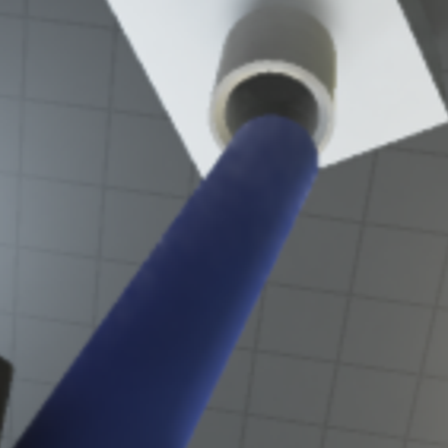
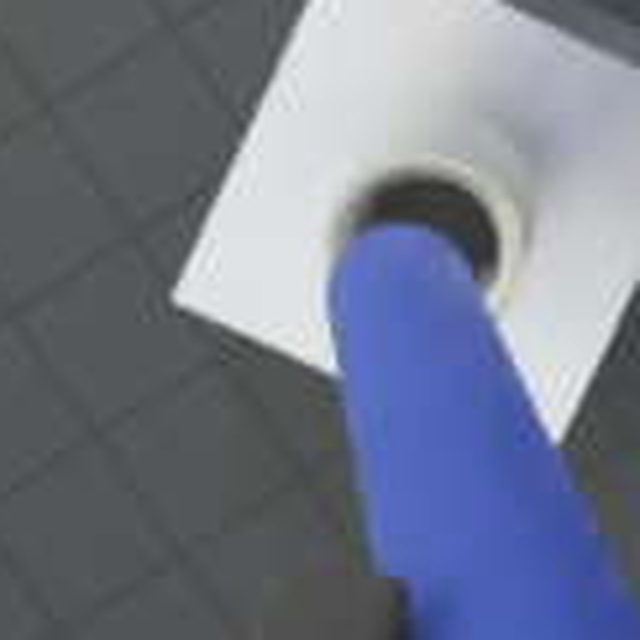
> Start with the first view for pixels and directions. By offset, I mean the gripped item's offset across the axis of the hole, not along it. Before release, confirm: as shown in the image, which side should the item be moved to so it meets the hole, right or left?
Left

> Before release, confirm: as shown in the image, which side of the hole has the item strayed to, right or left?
Right

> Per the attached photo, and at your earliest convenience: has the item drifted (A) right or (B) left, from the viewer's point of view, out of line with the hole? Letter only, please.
A

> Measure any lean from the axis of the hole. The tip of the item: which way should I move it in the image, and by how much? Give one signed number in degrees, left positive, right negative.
9°

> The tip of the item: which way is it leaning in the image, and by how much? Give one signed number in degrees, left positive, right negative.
-9°

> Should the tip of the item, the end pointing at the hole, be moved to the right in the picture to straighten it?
No

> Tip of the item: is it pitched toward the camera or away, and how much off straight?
Away, 7°
